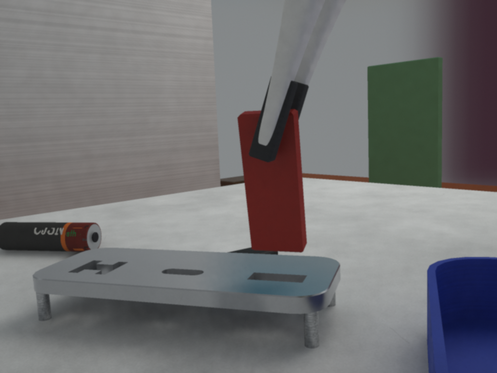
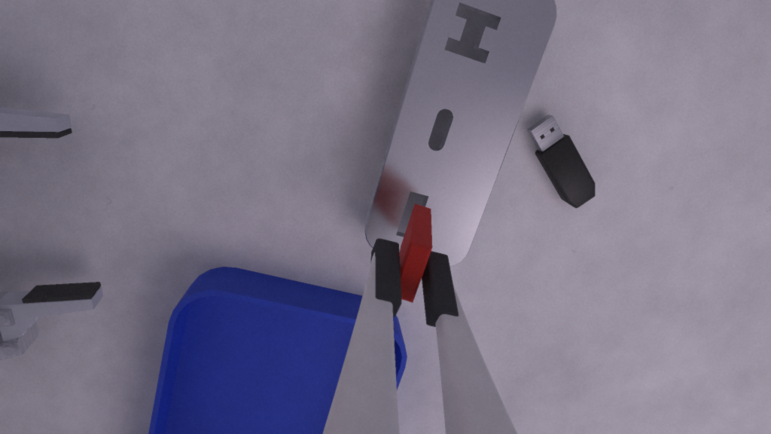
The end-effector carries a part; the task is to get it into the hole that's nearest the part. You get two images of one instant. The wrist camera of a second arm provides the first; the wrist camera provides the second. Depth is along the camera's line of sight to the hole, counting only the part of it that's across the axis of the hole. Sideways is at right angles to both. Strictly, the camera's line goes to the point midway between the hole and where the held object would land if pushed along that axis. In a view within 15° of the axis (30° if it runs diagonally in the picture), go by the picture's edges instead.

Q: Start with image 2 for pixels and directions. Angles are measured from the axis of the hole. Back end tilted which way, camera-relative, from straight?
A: Toward the camera.
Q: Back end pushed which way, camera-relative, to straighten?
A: Away from the camera.
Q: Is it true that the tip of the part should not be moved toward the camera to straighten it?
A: No
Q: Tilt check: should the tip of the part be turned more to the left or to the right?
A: left
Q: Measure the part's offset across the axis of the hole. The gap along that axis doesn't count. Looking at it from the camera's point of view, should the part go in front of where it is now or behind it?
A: front
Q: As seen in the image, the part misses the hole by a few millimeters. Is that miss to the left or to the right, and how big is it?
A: To the left, 0.9 mm
